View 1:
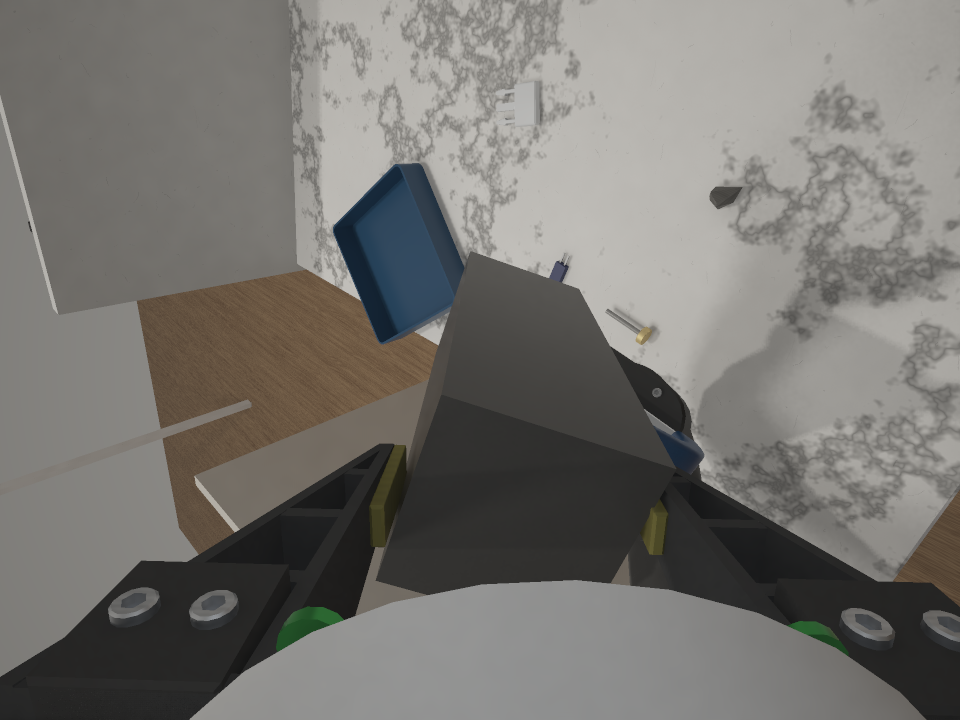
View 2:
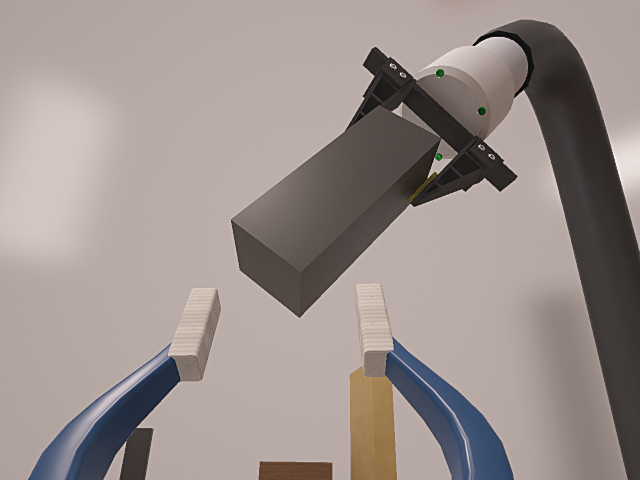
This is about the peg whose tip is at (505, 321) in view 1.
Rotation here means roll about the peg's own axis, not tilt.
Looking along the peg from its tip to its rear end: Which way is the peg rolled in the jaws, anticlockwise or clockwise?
anticlockwise
